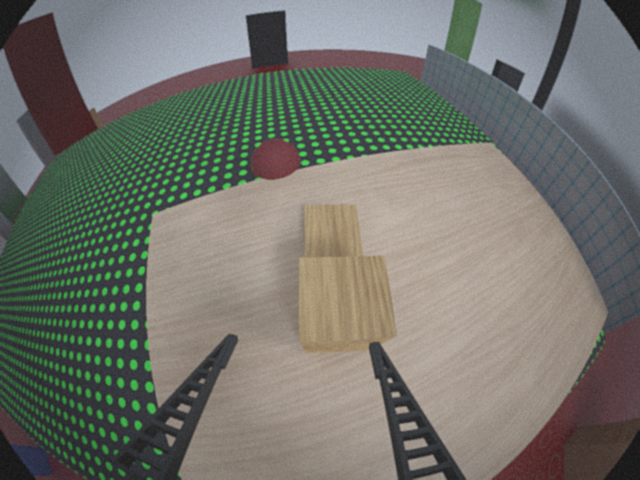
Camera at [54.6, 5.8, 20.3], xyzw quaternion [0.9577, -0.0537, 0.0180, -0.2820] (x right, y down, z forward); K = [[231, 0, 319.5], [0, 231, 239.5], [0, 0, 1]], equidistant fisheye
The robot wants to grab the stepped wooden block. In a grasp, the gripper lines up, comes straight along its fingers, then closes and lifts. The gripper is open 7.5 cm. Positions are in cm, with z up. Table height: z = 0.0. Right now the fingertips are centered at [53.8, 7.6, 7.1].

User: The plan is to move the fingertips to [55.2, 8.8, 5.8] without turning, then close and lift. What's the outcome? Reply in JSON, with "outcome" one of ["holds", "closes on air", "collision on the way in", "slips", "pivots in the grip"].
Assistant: {"outcome": "collision on the way in"}
